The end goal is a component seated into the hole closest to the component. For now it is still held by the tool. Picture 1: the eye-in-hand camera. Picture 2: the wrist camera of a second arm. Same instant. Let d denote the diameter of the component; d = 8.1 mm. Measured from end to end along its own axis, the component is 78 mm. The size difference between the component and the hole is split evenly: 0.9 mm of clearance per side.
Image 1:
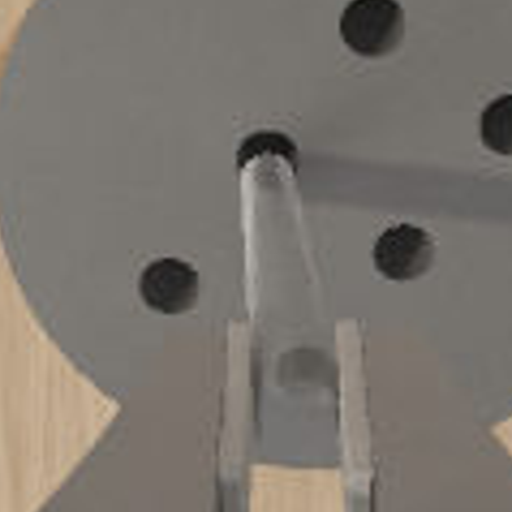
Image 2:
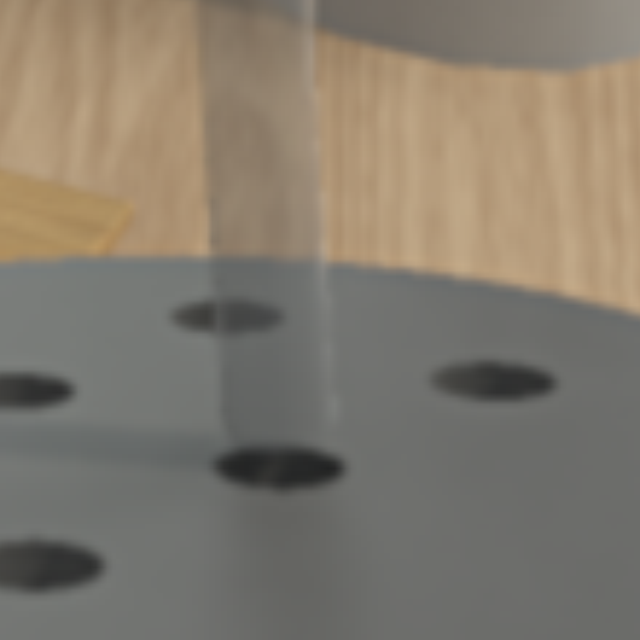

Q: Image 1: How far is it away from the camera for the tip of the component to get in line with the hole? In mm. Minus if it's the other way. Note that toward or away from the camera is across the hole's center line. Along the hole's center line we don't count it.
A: -1.9
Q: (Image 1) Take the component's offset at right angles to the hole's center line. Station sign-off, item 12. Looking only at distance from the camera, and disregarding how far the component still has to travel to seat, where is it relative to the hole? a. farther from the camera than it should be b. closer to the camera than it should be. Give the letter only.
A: a
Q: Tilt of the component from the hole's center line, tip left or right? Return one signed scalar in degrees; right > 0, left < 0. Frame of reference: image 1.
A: -3
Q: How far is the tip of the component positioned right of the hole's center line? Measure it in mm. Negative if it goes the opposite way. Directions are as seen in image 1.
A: 0.1
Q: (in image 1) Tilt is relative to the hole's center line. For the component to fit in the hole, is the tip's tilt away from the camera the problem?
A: Yes
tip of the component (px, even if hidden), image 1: (267, 177)
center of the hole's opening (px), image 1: (267, 160)
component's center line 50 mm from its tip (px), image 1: (284, 301)
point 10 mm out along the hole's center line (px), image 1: (266, 185)
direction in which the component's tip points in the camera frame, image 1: [-0.06, -0.23, 0.97]
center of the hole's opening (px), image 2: (278, 467)
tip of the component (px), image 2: (279, 431)
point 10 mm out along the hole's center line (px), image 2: (278, 339)
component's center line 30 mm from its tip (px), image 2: (255, 51)
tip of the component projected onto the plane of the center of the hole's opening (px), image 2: (279, 458)
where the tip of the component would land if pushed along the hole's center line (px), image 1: (267, 172)
